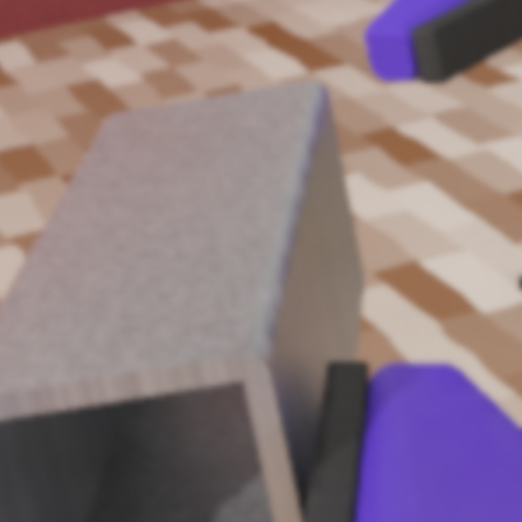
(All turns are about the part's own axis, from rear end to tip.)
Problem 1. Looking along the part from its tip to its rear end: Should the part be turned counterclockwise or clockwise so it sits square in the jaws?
counterclockwise
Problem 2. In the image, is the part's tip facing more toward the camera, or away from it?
away
